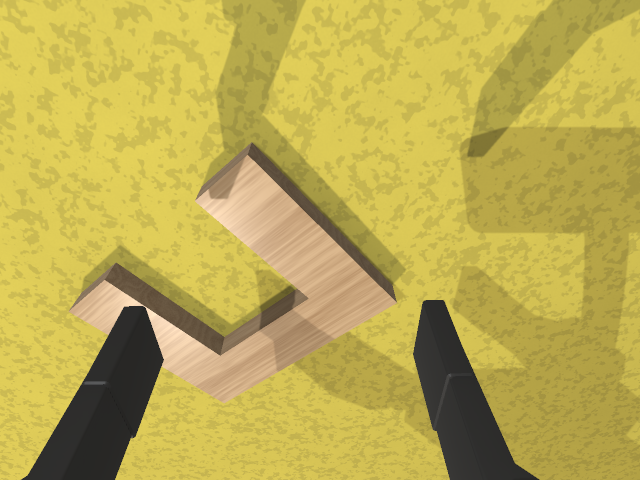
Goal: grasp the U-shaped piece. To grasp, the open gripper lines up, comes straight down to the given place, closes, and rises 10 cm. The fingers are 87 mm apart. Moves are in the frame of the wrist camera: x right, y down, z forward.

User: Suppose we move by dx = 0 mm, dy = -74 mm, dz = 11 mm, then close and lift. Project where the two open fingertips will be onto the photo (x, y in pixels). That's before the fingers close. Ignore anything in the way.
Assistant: (169, 121) and (410, 117)

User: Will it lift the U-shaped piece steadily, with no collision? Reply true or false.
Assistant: false

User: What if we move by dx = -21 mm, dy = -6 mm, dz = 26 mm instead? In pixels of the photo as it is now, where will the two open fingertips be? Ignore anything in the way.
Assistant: (128, 302) and (347, 298)

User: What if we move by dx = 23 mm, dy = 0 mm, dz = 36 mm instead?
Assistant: (245, 314) and (450, 309)
